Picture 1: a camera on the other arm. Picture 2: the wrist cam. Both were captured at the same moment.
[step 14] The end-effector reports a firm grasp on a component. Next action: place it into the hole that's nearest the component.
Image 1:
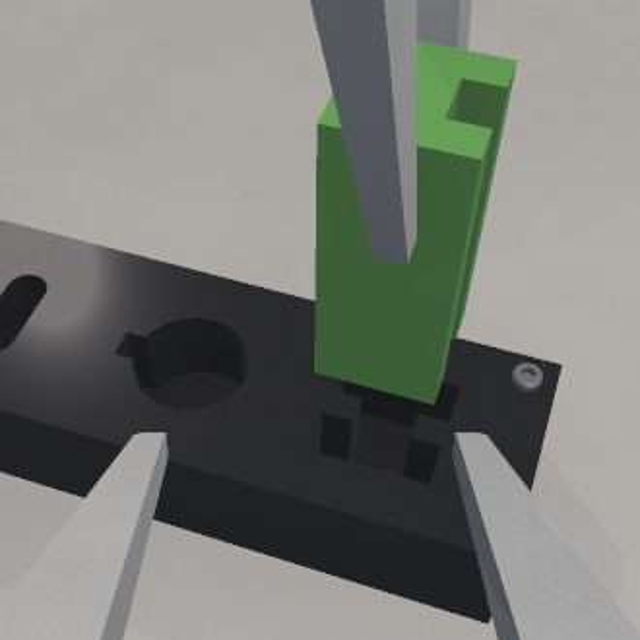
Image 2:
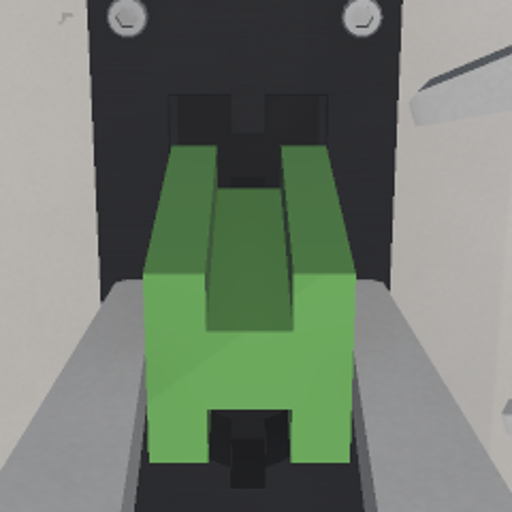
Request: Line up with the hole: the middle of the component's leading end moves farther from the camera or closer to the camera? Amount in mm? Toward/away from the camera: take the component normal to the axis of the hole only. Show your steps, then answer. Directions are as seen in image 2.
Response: Image 2: tip at [248, 219], hole at [248, 172]
Image 1: tip at [390, 342], hole at [385, 416]
Let g be the gap along the axis, d the offset away from image 2's camera, and s the offset to the right in image 2
s ≈ 0.1 mm
In image 2 it looks 5.8 mm out along the axis: 0.27 g + 0.96 d = 5.8
In image 1 it looks 11.6 mm out along the axis: 0.58 g + 0.15 d - 0.8 s = 11.6
Solving: g = 20.0 mm, d = 0.4 mm
=> 0.4 mm closer
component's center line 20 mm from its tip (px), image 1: [401, 250]
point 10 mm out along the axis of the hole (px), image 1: [389, 381]
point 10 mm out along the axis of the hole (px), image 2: [247, 193]
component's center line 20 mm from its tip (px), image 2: [249, 274]
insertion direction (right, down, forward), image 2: [0.00, -0.37, 0.93]
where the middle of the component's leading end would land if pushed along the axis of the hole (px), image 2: [248, 175]
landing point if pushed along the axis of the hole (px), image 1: [382, 416]
